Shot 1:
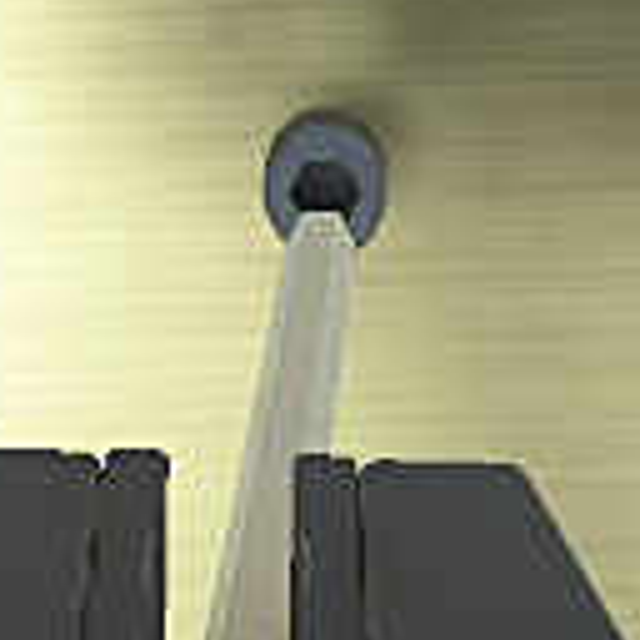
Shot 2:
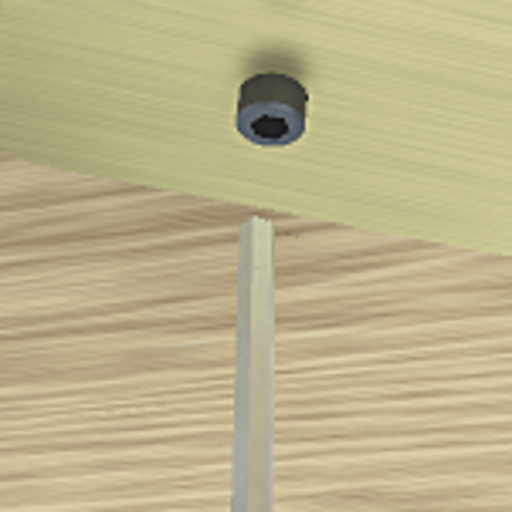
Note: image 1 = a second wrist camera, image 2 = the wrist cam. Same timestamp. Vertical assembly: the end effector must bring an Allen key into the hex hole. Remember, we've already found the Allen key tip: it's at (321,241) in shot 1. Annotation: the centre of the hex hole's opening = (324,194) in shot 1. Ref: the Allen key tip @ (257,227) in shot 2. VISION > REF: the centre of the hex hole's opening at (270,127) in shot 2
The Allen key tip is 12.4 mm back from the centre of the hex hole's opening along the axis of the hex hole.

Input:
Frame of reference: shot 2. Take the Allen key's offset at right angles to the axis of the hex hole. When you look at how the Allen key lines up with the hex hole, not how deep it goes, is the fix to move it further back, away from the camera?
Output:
No

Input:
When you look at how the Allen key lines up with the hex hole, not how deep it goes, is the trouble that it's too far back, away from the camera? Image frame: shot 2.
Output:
Yes

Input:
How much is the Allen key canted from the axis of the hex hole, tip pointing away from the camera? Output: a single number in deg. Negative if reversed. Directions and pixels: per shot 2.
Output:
4

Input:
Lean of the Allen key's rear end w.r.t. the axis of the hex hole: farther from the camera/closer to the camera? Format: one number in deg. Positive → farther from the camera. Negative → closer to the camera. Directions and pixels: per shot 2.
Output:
-4

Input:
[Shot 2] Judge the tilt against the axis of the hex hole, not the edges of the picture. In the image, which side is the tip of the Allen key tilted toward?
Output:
Left

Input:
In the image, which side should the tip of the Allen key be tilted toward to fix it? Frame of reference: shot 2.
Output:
Right
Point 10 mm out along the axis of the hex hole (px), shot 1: (321,248)
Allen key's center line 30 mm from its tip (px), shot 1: (270,551)
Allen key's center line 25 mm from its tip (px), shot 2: (253,449)
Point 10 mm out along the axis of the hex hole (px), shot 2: (262,202)
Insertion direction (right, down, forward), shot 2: [0.02, -0.70, 0.71]
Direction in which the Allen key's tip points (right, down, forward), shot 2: [-0.05, -0.66, 0.75]
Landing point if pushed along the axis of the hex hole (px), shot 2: (266,133)
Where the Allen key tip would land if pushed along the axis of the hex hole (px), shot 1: (325,174)

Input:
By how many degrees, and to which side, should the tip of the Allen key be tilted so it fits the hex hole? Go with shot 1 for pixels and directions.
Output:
3° to the left

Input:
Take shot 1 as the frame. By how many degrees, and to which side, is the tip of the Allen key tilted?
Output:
3° to the right
